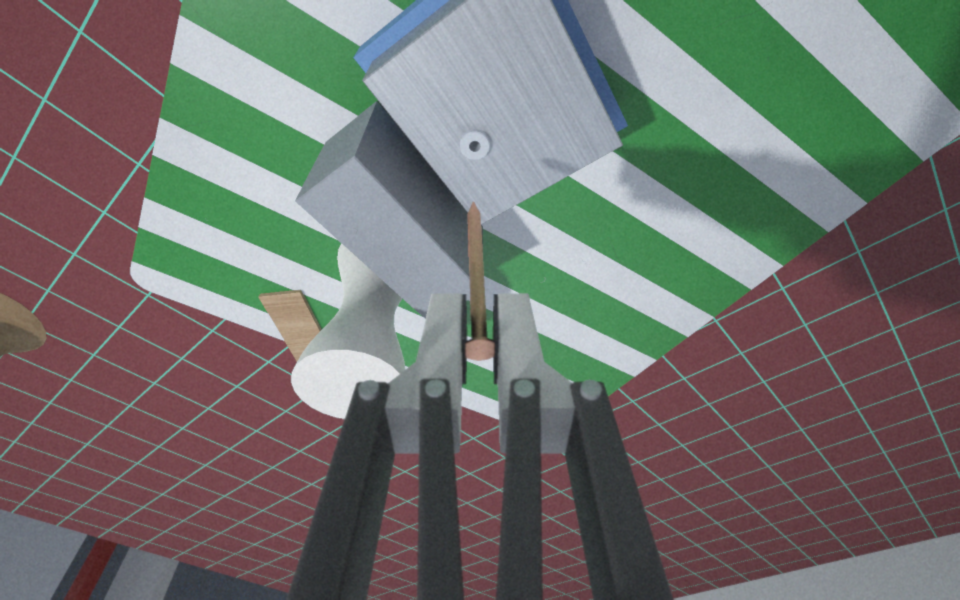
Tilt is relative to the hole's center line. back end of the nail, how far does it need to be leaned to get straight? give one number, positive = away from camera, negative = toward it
-7°
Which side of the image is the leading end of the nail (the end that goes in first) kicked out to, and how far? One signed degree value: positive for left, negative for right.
2°
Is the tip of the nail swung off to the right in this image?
No.
